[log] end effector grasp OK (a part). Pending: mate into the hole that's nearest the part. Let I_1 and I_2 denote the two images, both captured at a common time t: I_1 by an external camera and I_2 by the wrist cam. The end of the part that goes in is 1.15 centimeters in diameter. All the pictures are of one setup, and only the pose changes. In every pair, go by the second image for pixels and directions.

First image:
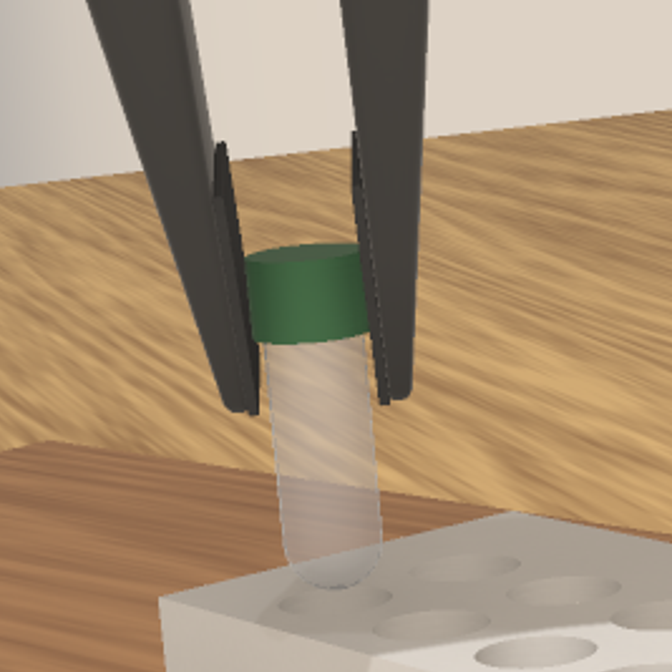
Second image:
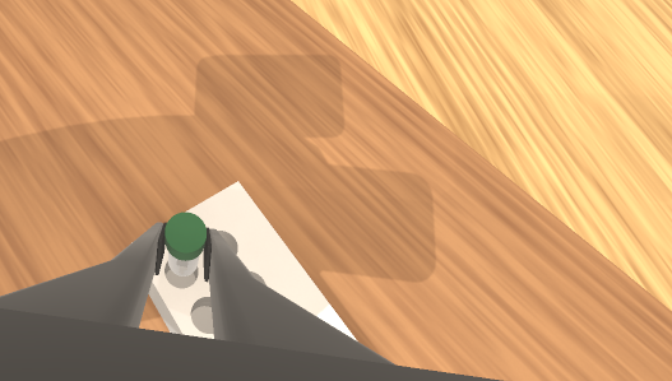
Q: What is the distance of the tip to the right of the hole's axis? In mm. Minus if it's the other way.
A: 0
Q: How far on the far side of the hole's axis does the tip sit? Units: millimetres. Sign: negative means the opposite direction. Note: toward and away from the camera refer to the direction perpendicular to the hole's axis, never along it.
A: +2
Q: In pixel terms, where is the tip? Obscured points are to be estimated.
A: (182, 264)
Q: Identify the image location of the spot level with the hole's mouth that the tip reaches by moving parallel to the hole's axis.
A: (182, 265)
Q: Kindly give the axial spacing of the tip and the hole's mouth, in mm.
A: 1 mm

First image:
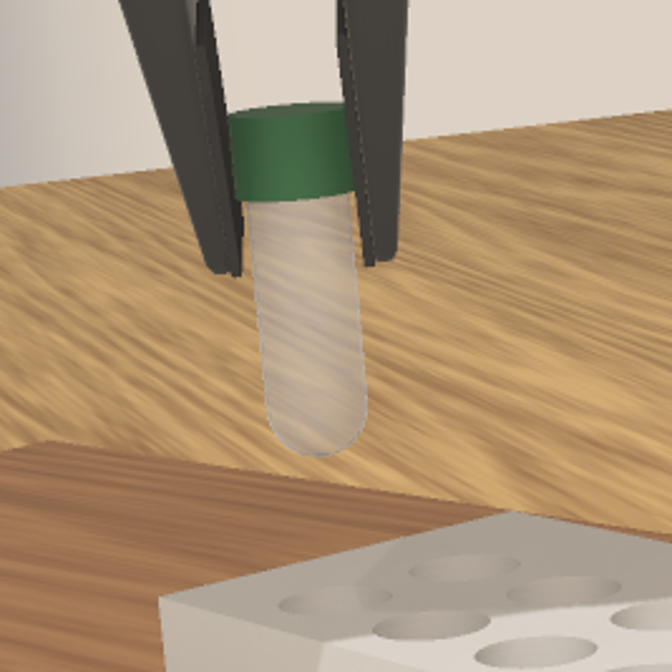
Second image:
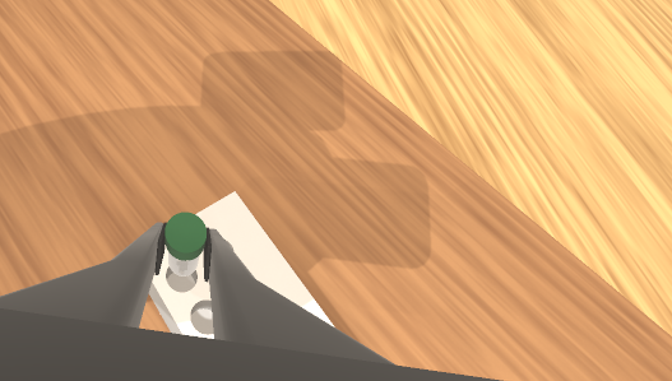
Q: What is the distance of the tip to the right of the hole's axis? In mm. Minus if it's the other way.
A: 0
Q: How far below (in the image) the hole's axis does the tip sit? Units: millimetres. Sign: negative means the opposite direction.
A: 0
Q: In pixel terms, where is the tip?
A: (182, 264)
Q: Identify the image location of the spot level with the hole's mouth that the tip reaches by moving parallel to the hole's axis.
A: (181, 276)
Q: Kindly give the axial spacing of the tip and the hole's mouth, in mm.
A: 17 mm

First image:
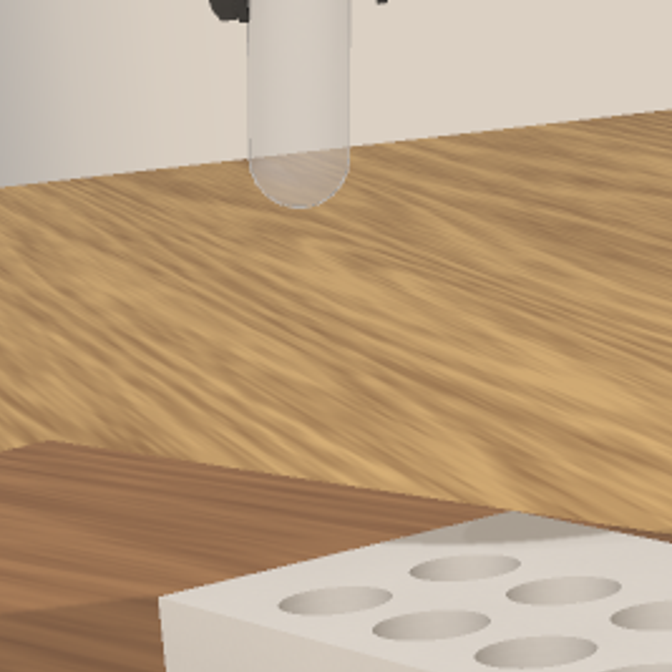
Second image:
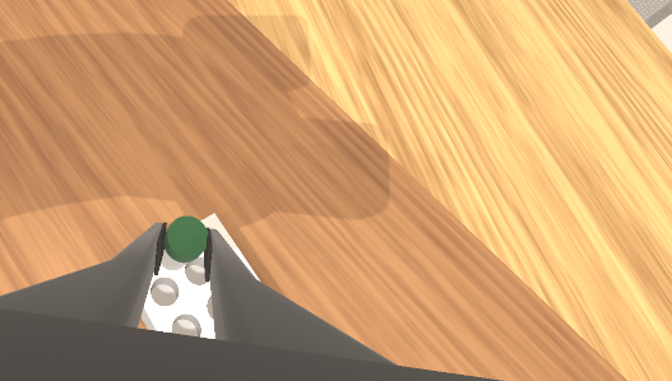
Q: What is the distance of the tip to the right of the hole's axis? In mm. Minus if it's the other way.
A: 0
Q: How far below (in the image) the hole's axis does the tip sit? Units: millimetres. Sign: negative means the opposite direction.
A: -4
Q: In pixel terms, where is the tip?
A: (170, 257)
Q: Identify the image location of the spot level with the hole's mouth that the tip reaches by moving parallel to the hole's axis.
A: (165, 281)
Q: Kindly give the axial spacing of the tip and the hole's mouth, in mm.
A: 45 mm

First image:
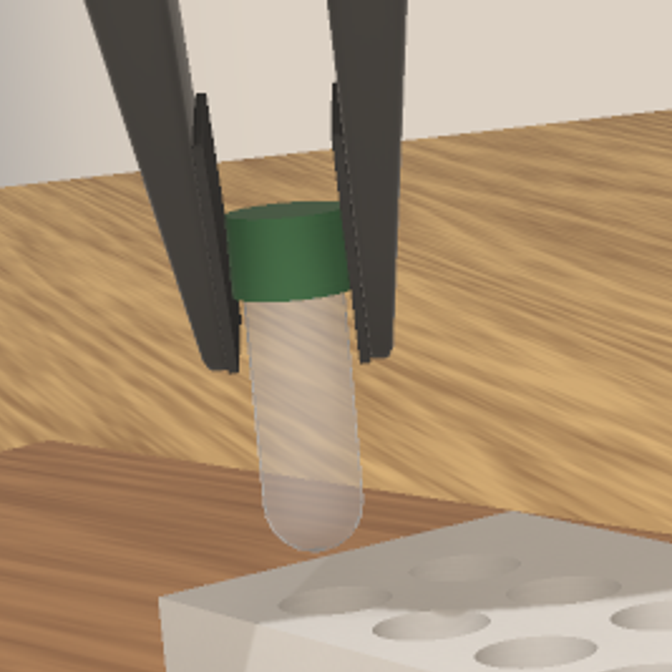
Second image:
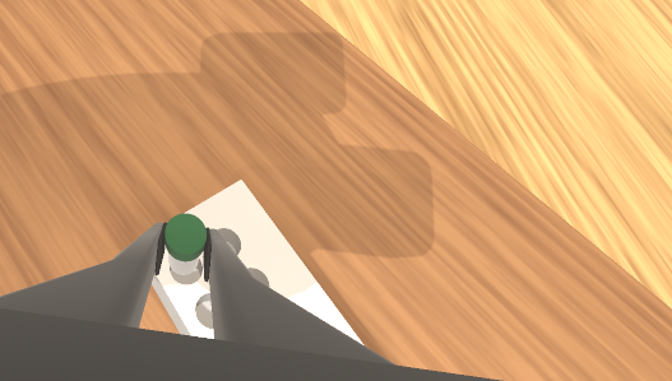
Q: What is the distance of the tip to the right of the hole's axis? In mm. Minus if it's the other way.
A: -1
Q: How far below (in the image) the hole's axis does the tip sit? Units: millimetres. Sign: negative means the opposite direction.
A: 0
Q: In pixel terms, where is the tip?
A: (182, 262)
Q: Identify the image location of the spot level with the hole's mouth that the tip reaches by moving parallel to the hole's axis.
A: (182, 266)
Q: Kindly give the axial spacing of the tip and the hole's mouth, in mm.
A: 6 mm

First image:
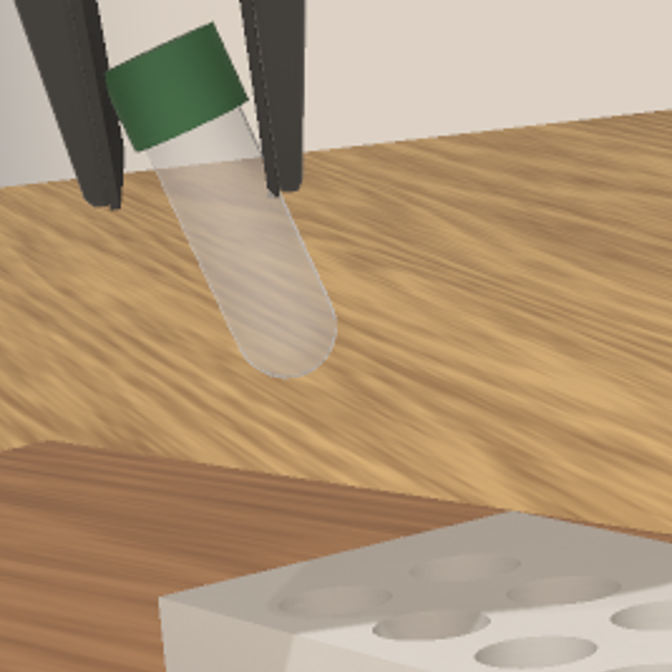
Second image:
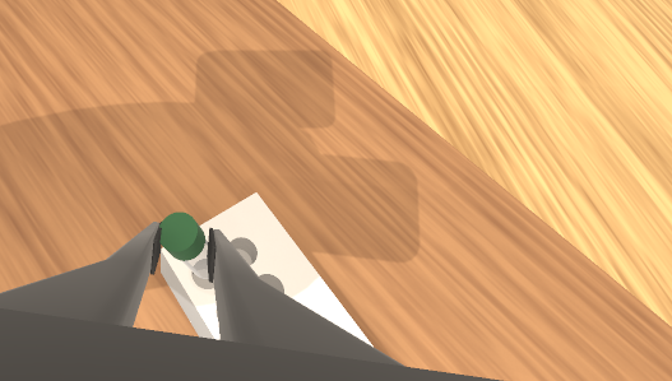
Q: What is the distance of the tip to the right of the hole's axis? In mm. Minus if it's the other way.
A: -1
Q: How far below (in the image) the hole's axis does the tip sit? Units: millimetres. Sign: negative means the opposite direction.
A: +5
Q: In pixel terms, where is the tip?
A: (209, 267)
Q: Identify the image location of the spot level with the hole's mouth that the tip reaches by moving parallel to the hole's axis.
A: (205, 285)
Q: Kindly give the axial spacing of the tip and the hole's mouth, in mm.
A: 28 mm
